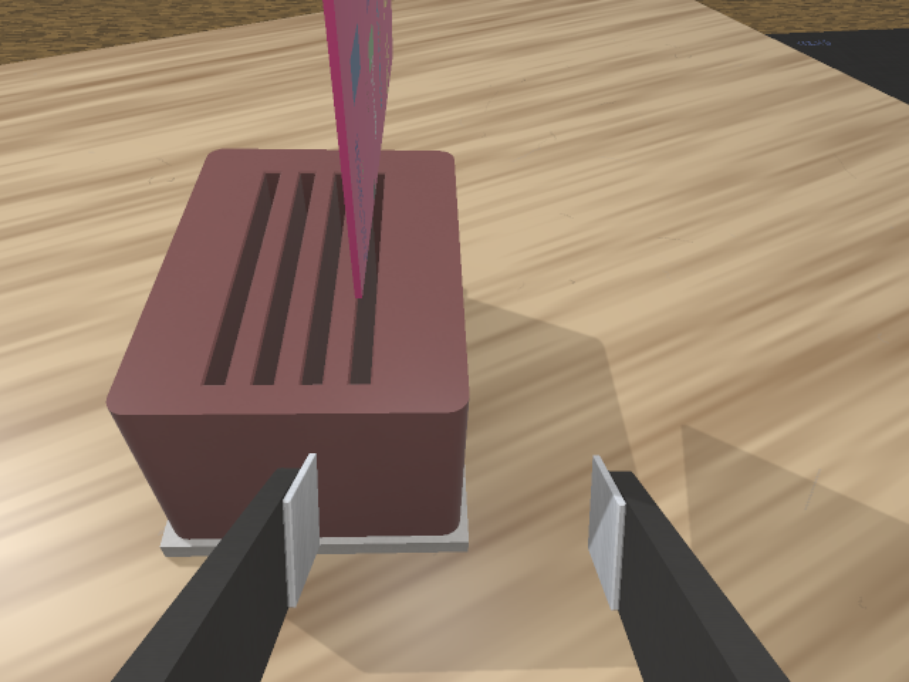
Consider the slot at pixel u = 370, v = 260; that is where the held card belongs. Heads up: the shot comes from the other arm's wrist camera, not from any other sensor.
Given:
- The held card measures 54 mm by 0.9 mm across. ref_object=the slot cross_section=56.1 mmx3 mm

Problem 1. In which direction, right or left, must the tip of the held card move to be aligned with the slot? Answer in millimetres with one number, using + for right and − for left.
-2.2
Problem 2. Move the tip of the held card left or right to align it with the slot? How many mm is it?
2.2 mm left
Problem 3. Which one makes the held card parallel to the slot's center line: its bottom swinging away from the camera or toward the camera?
Toward
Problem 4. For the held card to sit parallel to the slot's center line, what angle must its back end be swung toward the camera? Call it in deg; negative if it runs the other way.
-8.5
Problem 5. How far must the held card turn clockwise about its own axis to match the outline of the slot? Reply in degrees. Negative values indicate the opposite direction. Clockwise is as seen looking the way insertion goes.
-2.7
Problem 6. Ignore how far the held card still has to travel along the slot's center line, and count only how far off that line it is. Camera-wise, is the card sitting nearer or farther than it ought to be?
nearer
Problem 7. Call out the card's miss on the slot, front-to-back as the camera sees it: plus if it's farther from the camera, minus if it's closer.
-2.7 mm
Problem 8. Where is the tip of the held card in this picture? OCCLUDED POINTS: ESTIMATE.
(376, 159)
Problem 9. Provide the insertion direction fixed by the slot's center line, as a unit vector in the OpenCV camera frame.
[-0.03, 0.69, 0.72]
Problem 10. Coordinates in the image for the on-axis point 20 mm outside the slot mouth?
(362, 159)
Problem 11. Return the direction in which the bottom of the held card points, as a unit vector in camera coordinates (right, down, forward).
[-0.05, 0.58, 0.81]
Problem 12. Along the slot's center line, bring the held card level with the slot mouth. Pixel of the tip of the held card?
(383, 269)
